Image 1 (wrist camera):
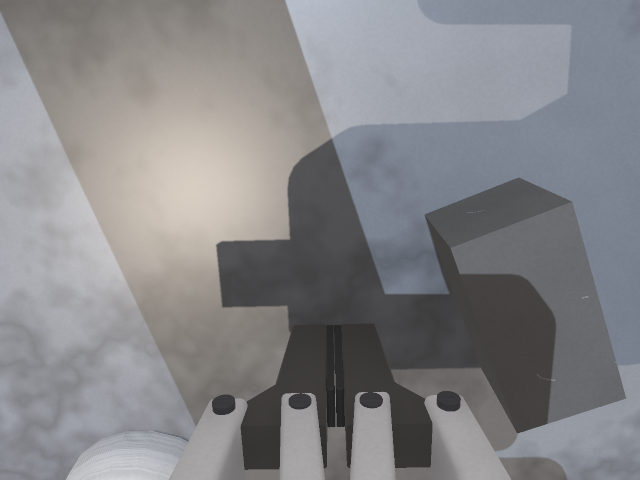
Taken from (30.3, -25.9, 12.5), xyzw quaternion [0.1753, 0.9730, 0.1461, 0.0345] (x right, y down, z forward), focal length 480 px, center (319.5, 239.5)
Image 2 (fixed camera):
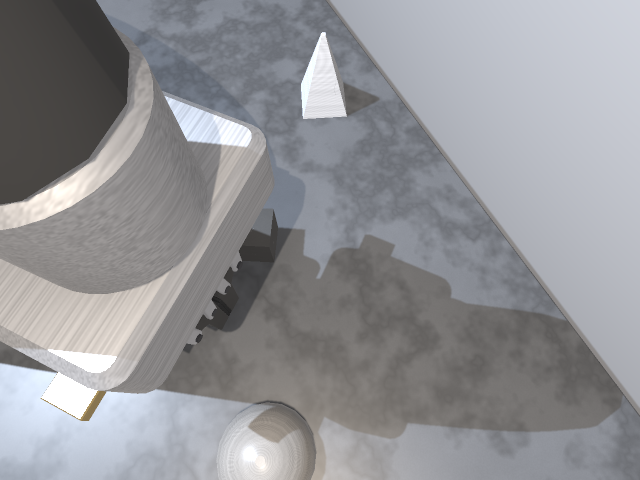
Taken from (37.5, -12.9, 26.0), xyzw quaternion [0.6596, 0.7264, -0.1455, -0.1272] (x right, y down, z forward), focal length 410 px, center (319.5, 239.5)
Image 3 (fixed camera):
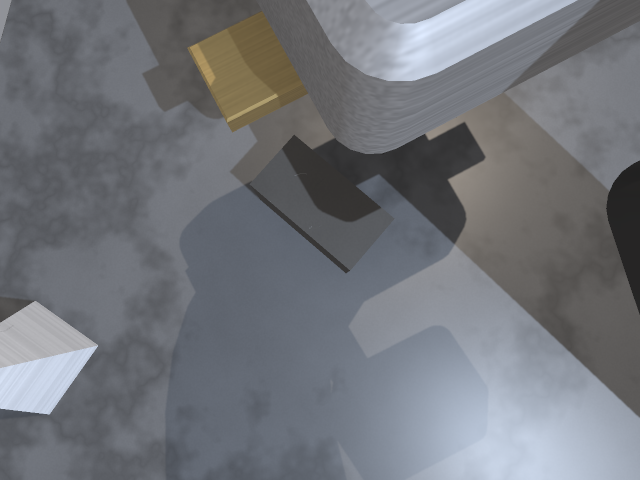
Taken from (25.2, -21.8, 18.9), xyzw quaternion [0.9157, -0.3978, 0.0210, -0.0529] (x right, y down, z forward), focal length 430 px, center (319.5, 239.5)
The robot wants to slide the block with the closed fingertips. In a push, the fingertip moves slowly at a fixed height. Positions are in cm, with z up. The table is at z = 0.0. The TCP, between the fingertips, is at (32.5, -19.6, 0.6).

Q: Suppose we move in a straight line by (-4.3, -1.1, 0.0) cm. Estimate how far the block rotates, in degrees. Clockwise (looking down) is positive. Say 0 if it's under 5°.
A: 37
